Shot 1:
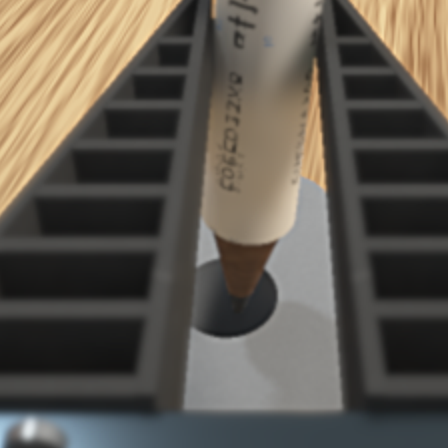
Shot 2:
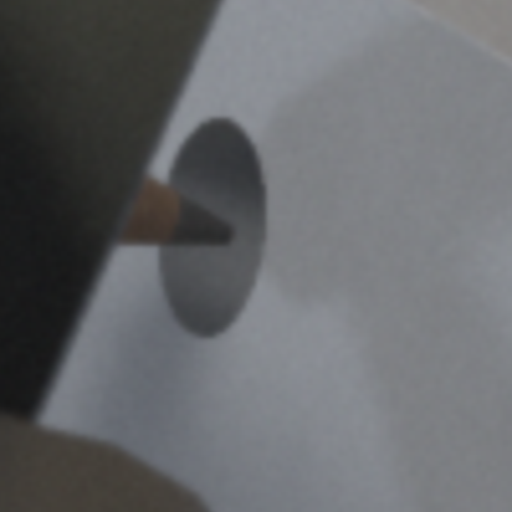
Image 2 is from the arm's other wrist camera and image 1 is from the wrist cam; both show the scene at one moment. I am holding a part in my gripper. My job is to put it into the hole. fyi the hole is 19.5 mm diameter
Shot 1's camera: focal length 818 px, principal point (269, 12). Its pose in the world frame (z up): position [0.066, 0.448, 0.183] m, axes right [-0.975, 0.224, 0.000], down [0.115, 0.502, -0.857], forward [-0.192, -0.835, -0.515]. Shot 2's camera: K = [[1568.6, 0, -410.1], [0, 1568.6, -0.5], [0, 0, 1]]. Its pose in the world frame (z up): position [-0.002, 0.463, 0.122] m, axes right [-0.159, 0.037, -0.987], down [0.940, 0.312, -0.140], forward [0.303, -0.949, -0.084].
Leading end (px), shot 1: (238, 310)
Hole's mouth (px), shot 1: (228, 295)
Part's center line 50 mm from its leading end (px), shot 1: (261, 82)
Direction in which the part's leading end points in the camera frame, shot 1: [-0.09, 0.90, 0.42]
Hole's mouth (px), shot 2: (208, 226)
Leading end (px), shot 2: (229, 235)
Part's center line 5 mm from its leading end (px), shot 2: (173, 219)
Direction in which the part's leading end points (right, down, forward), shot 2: [0.96, 0.27, 0.04]
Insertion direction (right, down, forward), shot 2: [0.99, 0.14, 0.08]
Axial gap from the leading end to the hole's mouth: 0.3 mm
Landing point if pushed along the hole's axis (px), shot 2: (232, 235)
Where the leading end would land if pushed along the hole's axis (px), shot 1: (238, 311)
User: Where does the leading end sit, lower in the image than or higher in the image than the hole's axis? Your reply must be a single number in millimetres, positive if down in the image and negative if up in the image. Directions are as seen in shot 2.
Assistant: 0.5
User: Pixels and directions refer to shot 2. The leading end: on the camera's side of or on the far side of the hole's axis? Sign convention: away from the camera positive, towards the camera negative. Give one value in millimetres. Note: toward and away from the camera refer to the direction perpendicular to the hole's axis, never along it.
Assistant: -4.3
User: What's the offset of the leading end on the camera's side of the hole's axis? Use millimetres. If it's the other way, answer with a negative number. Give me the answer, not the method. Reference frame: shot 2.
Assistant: 4.3
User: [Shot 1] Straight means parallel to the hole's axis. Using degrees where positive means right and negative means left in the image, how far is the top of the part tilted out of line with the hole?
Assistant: 6°
